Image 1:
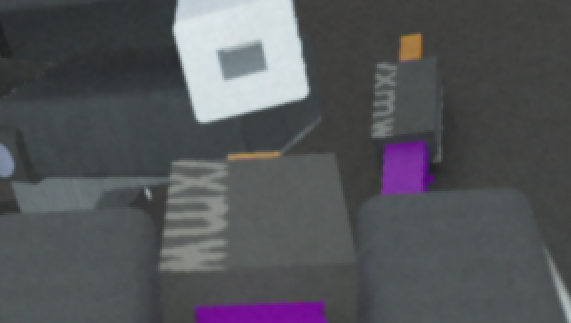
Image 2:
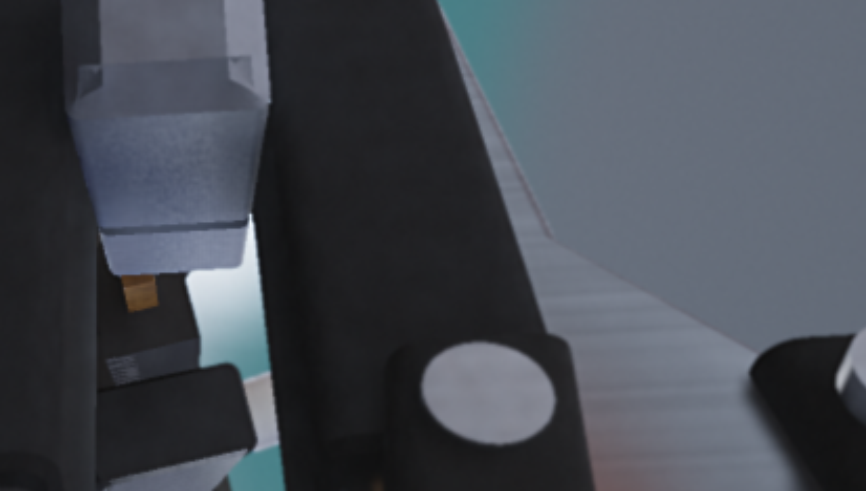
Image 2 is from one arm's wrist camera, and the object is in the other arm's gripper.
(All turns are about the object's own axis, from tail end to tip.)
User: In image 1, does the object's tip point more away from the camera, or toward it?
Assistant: away
